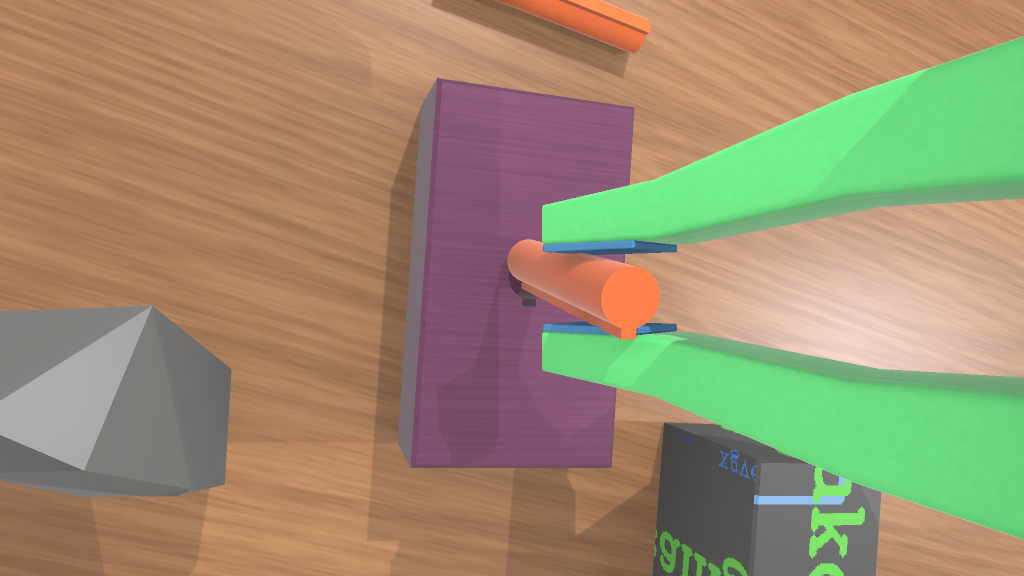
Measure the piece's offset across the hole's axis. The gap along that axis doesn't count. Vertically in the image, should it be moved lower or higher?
Lower
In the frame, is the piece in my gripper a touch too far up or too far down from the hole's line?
up
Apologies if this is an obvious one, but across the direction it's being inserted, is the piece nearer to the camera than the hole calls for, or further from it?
nearer
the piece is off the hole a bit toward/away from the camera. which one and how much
toward, 1.1 mm
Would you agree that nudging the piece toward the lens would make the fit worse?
Yes
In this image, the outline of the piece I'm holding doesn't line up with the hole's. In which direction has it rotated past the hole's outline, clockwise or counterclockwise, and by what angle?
Counterclockwise, 3.9°.
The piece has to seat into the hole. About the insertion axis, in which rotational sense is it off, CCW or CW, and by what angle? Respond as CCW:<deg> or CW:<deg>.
CCW:3.9
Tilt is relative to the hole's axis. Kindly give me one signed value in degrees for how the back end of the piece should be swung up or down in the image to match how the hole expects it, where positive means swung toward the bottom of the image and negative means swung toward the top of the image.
-7.8°
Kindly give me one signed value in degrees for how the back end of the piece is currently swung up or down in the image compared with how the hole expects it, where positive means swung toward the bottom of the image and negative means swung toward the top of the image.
+7.8°
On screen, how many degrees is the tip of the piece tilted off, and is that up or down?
7.8°, up
